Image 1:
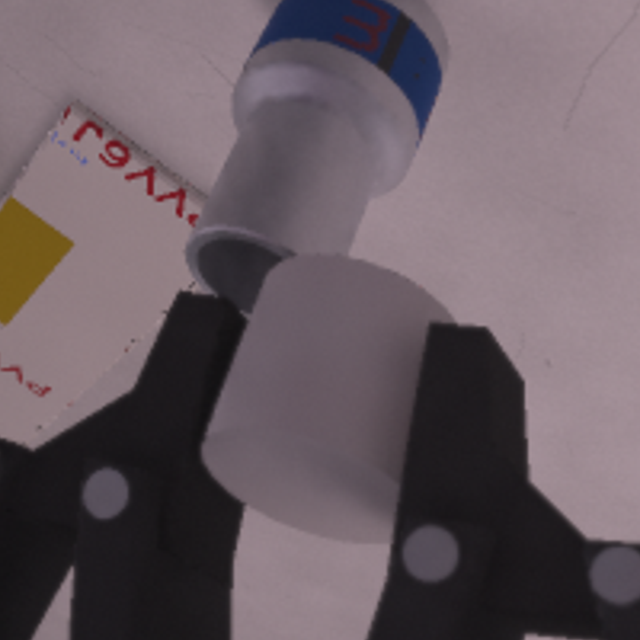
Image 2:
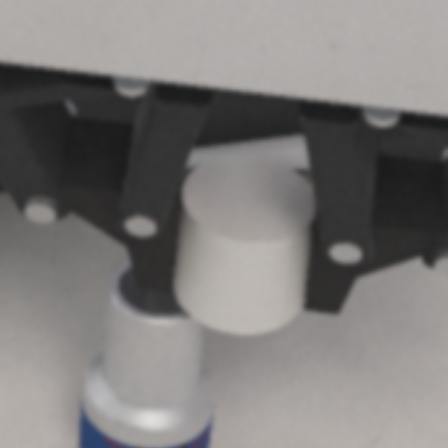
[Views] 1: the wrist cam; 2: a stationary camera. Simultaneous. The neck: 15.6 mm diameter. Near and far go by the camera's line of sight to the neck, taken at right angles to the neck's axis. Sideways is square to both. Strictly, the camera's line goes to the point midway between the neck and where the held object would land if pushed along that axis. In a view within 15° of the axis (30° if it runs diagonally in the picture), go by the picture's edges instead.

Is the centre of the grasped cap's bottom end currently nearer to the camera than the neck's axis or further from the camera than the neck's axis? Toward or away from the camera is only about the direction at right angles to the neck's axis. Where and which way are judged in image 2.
nearer
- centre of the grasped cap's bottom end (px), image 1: (363, 319)
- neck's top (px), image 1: (255, 281)
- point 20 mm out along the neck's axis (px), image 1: (188, 447)
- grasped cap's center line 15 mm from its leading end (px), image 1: (321, 450)
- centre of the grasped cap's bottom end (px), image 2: (238, 290)
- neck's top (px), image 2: (158, 287)
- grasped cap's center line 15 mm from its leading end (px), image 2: (246, 218)
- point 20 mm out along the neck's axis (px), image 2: (167, 190)
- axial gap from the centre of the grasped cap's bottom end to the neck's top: 2.5 mm
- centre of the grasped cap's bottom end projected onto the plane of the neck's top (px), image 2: (237, 302)
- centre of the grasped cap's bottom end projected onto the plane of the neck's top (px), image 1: (370, 298)
